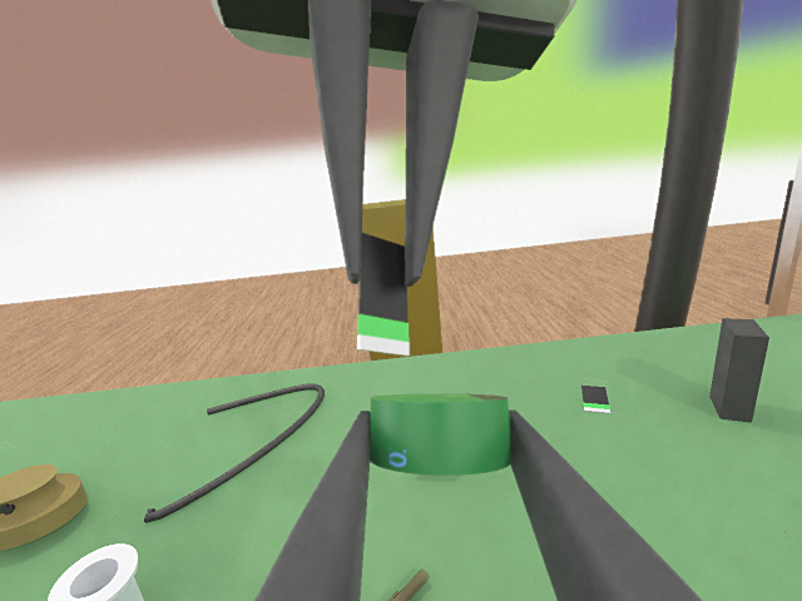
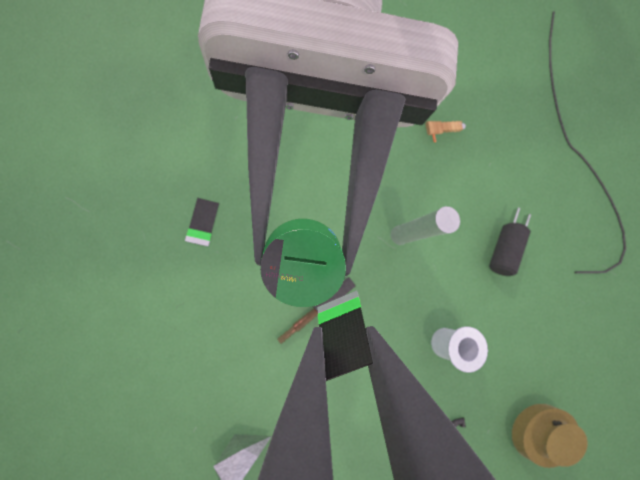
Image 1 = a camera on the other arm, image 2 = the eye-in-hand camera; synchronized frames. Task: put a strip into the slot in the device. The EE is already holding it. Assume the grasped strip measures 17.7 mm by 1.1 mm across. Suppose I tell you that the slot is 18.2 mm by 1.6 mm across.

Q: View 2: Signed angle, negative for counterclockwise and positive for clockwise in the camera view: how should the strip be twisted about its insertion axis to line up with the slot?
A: 37°
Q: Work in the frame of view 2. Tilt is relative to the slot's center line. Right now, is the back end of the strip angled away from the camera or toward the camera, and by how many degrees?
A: Away from the camera, 8 degrees
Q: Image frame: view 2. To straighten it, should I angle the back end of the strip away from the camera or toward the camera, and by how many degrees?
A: Toward the camera, 8 degrees
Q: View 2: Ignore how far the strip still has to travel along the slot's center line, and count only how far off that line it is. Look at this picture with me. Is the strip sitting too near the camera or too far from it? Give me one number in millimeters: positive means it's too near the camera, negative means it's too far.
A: -14 mm
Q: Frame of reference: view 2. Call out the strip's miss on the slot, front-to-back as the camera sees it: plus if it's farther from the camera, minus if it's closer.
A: +14 mm
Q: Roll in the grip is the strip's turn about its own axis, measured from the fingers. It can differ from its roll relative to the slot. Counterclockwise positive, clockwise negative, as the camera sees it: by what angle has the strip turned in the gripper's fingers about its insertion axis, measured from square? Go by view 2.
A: 28°
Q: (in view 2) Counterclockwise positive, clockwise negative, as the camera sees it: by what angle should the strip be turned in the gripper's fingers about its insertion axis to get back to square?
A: -28°
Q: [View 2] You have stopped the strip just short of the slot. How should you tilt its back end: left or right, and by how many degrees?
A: Right, 2°
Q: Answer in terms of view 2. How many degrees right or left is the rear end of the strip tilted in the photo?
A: 2° left.
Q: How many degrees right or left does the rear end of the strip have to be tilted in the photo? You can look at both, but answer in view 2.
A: 2° right.
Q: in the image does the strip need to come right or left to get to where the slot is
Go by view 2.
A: left
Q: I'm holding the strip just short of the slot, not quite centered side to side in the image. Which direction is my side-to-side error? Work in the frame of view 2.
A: Rightward.
